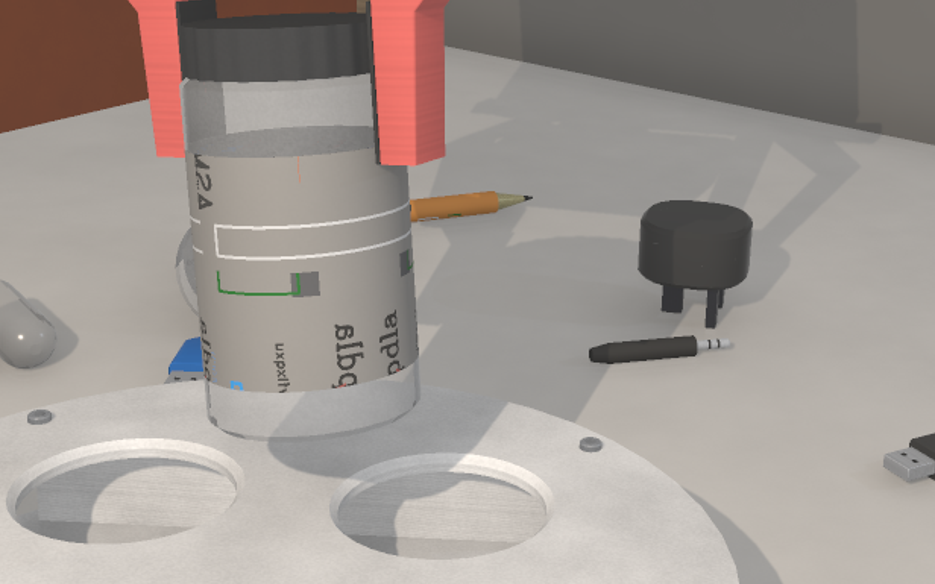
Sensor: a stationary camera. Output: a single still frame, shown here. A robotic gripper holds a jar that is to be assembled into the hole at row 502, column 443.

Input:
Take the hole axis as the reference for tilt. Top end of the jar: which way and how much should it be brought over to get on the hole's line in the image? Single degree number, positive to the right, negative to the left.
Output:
4.1°
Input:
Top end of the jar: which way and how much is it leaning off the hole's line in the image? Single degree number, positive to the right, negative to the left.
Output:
-4.1°
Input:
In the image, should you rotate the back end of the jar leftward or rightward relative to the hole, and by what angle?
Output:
Rightward, 4.1°
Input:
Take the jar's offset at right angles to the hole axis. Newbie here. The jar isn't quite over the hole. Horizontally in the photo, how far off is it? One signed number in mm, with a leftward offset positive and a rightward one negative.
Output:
+31.5 mm
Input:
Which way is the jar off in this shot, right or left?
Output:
It's off to the left.
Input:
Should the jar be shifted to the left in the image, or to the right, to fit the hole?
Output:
It should be shifted to the right.
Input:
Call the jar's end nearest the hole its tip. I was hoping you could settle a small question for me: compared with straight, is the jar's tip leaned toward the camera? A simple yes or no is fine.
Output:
Yes
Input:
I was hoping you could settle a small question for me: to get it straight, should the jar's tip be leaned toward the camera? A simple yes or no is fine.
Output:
No
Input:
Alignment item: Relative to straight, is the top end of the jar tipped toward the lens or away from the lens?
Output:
The top end is tipped 7.9° away from the lens.
